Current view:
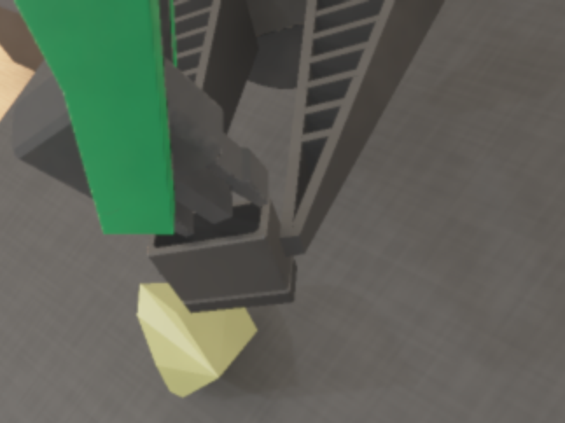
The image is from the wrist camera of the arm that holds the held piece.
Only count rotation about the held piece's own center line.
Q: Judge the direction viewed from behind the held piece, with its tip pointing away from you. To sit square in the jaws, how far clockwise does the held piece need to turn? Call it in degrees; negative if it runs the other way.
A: -10
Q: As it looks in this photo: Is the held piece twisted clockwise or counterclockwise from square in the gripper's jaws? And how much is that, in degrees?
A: 10 deg clockwise
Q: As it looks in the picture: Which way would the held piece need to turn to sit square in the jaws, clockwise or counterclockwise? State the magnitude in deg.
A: 10 deg counterclockwise
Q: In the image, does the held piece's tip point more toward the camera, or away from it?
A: Away
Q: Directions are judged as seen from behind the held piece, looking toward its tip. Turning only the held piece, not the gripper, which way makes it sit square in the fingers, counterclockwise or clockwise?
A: Counterclockwise
